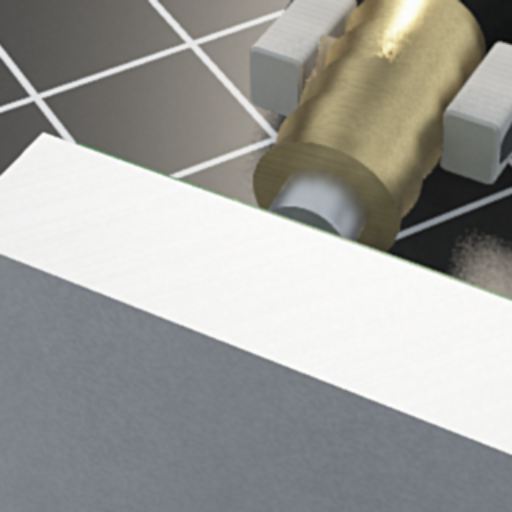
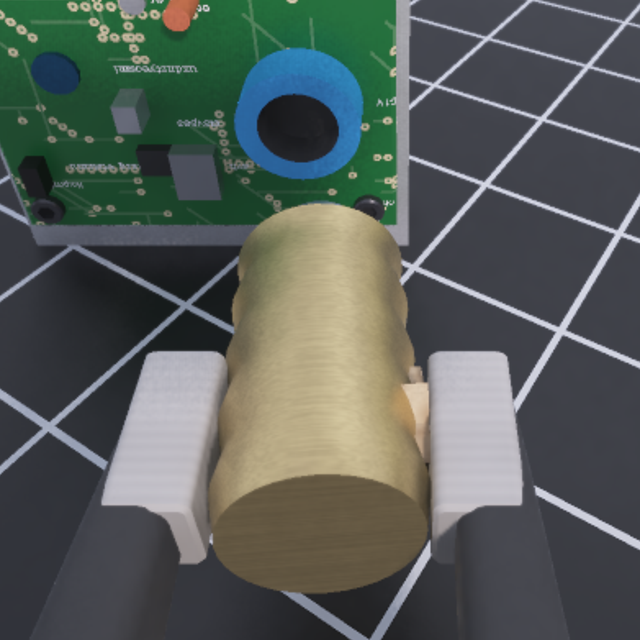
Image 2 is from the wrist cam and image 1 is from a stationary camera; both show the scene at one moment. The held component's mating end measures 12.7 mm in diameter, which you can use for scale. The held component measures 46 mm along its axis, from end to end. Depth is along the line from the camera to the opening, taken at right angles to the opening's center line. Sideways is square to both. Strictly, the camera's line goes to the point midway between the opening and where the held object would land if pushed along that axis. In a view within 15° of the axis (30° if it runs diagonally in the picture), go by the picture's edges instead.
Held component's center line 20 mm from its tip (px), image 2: x=321, y=337
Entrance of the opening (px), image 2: x=297, y=129
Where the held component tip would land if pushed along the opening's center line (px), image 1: x=208, y=362
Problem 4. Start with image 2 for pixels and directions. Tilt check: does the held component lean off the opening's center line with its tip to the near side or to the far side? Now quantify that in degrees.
4° to the far side
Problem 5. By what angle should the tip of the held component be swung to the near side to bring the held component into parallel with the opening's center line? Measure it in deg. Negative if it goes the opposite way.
4
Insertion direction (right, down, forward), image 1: [-0.49, 0.64, -0.59]
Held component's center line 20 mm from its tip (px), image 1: x=358, y=147
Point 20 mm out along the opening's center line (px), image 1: x=322, y=279
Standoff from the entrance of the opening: 26.2 mm
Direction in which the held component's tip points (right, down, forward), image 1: [-0.41, 0.71, -0.57]
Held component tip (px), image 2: x=320, y=235
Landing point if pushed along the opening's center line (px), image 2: x=333, y=131
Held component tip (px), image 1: x=304, y=239
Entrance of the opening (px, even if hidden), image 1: x=249, y=376
